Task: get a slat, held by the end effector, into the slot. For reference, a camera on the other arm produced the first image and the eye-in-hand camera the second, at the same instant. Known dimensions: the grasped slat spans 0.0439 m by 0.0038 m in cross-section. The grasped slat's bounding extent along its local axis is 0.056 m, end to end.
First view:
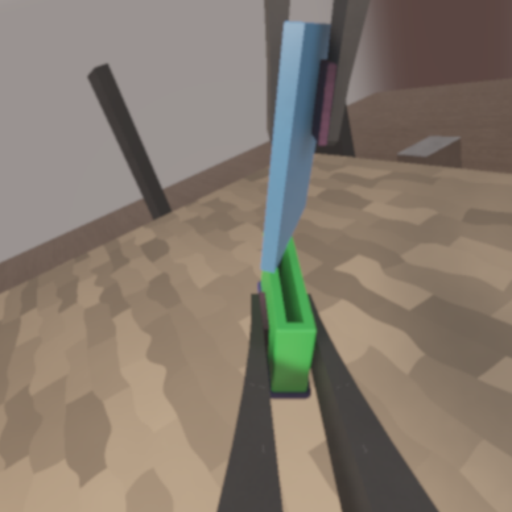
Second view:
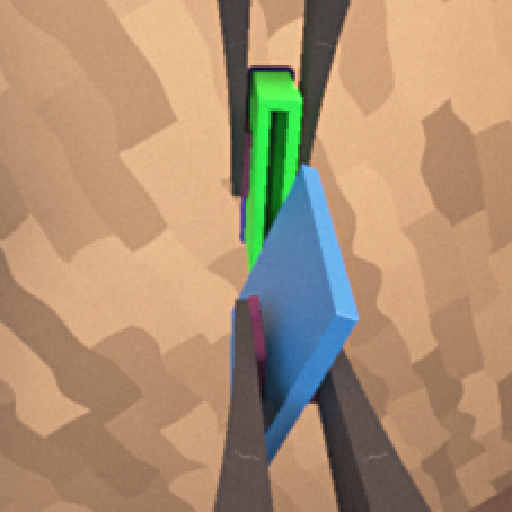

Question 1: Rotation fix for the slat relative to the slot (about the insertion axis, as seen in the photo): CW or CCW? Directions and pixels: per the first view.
CCW
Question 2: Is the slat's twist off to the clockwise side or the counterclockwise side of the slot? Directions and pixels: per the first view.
clockwise
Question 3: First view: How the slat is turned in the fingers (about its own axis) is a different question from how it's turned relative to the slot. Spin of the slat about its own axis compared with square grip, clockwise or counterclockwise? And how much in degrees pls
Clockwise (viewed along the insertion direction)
20° clockwise
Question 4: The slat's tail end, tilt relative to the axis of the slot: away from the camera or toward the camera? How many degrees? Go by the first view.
1° away
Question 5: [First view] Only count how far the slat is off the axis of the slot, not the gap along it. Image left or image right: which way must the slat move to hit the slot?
Image right
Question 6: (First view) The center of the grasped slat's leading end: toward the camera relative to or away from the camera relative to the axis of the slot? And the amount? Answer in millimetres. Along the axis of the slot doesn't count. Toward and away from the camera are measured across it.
9.0 mm away
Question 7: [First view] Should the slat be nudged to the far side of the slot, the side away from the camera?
No
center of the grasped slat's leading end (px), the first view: (286, 233)
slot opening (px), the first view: (285, 270)
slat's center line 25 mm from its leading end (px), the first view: (296, 154)
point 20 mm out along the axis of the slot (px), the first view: (290, 211)
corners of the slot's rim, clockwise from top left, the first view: (271, 233), (284, 233), (304, 323), (286, 323)
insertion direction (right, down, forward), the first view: [0.00, 0.84, 0.54]
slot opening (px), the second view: (273, 198)
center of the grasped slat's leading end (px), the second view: (271, 245)
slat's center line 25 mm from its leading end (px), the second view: (277, 306)
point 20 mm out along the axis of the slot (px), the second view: (282, 237)
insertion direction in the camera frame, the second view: [0.00, -0.47, 0.88]
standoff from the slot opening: 7.6 mm
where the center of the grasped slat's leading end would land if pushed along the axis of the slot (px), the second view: (268, 230)
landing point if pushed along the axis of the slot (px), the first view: (284, 254)
